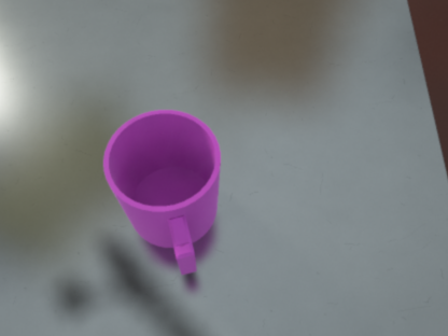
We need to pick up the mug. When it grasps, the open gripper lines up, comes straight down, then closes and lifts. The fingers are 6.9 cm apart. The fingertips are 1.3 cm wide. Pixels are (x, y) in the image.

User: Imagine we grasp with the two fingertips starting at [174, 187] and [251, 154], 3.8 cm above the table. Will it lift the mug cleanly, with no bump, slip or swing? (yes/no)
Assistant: yes
